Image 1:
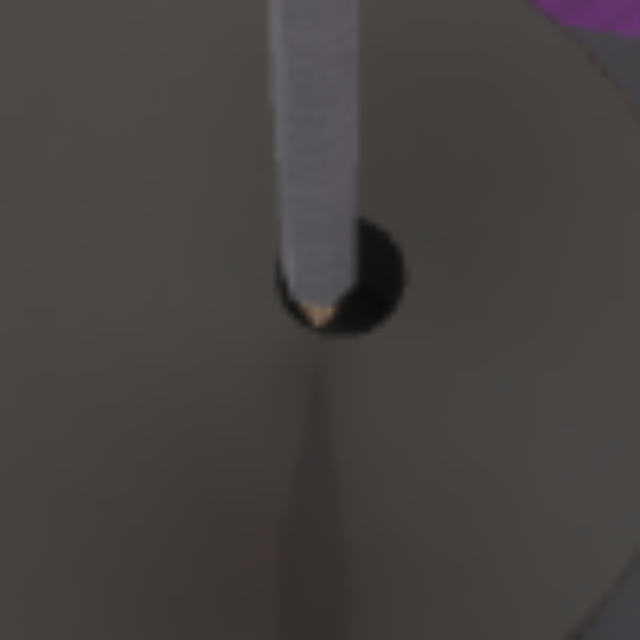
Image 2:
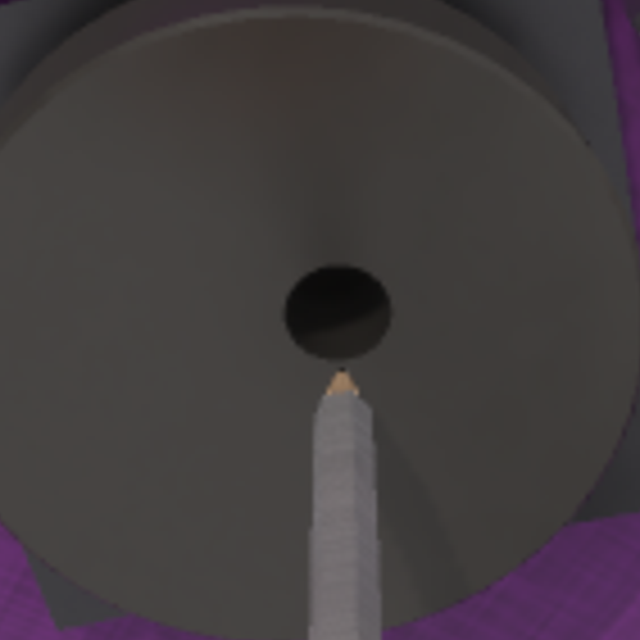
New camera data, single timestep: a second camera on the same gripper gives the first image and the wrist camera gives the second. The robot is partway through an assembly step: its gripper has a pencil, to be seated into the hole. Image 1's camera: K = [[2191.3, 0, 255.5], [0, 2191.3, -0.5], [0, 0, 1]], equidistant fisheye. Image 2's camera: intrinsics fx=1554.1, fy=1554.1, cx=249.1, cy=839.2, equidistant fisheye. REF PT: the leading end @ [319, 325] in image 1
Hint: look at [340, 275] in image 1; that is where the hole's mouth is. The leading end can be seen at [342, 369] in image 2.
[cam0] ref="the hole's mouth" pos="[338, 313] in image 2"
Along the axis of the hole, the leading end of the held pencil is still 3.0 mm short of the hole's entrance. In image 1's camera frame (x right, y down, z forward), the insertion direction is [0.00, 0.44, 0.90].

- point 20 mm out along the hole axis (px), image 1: [347, 217]
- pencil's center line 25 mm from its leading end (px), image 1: [318, 241]
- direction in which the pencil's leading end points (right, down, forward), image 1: [0.03, 0.50, 0.87]
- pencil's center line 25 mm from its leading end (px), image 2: [343, 447]
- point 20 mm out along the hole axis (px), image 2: [346, 375]
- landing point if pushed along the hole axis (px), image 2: [341, 360]
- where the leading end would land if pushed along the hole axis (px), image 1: [319, 333]
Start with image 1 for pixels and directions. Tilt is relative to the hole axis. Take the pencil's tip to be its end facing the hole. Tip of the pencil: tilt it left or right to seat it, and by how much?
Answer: Left by 2°
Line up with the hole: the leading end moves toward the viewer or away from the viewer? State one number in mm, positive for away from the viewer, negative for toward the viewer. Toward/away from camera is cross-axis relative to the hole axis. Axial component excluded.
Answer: 7.7
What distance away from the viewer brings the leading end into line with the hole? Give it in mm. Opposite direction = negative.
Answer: 7.7
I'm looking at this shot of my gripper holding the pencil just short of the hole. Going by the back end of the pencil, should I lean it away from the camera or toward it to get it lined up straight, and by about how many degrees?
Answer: Toward the camera, 3°
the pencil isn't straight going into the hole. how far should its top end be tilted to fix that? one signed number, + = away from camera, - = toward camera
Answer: -3°
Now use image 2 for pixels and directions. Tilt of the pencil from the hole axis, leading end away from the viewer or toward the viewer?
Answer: away
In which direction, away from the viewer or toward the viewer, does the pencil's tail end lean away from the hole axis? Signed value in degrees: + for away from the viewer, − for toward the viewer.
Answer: -3
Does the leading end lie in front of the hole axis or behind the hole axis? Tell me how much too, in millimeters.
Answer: 7.9 mm behind
